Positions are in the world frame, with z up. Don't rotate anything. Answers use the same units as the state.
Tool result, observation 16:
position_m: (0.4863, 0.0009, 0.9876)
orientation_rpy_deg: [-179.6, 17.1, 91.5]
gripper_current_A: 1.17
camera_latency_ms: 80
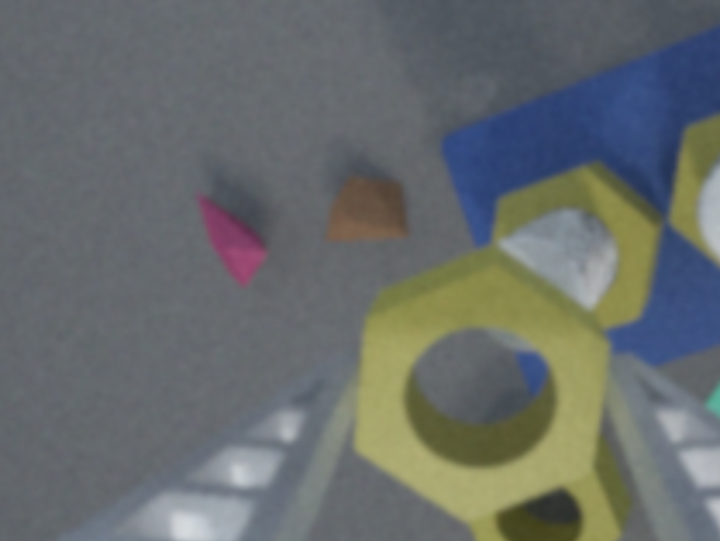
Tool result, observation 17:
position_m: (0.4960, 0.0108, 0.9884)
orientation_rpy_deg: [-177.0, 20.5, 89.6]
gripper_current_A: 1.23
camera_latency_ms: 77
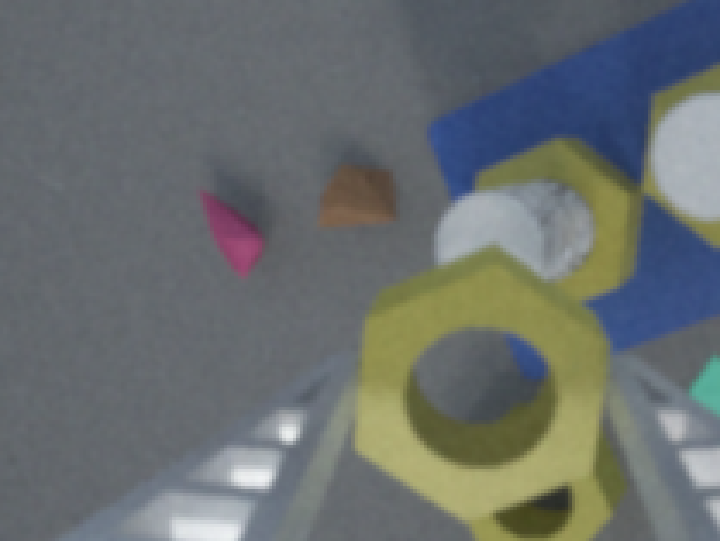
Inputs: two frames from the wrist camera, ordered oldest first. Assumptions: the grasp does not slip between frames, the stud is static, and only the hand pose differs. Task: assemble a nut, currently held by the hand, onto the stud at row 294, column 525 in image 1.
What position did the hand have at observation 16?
(0.4863, 0.0009, 0.9876)
